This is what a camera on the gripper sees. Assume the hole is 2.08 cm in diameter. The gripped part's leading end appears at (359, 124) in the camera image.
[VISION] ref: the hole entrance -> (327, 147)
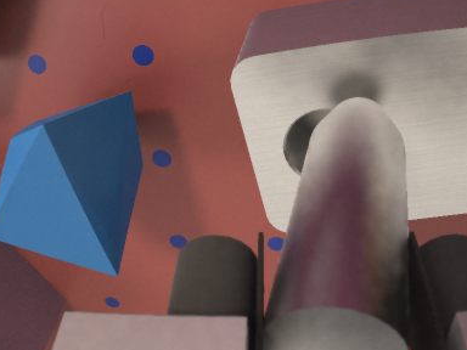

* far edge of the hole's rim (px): (329, 181)
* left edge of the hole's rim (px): (285, 150)
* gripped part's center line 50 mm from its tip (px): (342, 283)
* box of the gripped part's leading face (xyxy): [329, 97, 389, 150]
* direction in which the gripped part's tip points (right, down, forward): [0.19, -0.60, 0.78]
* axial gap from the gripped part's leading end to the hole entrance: 8 mm
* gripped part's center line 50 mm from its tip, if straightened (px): (376, 288)
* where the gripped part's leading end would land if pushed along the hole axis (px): (357, 109)

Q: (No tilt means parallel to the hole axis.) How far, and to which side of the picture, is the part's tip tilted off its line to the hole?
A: 6° to the right

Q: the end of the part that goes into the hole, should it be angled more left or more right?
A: left

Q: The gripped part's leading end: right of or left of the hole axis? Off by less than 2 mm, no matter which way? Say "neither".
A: right

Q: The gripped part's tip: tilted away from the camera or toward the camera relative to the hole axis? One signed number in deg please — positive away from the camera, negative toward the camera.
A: 1

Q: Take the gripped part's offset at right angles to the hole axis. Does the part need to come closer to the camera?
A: No.

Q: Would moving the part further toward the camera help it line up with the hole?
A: No
